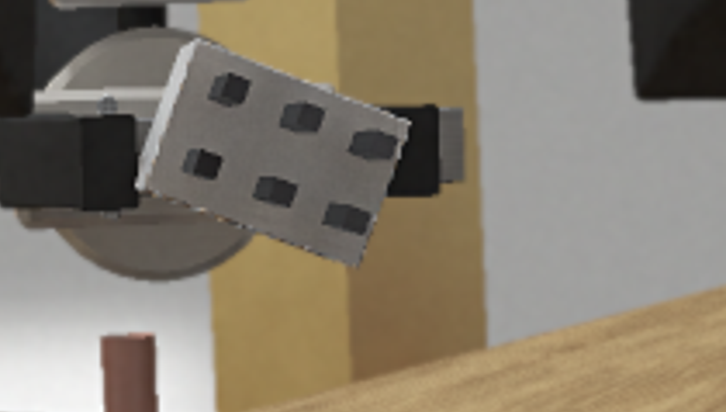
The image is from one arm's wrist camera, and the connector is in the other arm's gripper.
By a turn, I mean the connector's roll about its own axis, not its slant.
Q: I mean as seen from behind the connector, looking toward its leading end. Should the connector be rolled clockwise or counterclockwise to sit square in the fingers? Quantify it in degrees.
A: 23° clockwise
